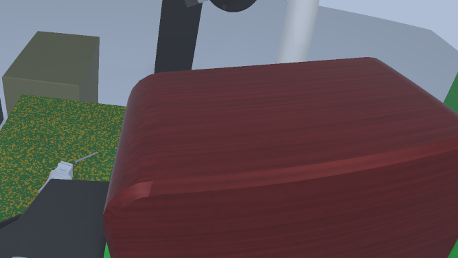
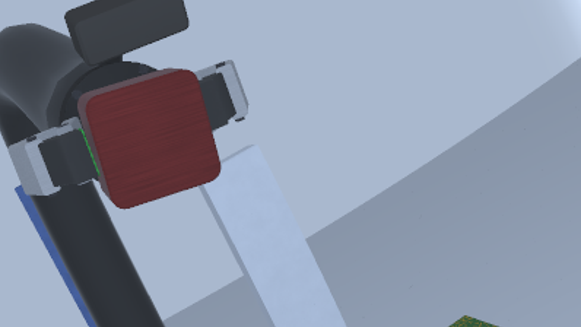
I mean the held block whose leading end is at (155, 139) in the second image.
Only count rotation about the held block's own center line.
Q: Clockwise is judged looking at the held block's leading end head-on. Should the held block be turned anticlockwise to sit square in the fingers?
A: Yes

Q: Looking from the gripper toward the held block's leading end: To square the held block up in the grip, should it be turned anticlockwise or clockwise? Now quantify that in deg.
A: 4 deg clockwise

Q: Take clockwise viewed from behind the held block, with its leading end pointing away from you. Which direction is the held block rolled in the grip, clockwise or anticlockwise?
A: Anticlockwise

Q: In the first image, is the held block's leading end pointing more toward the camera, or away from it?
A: Away

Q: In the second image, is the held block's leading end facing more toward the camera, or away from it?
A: Toward
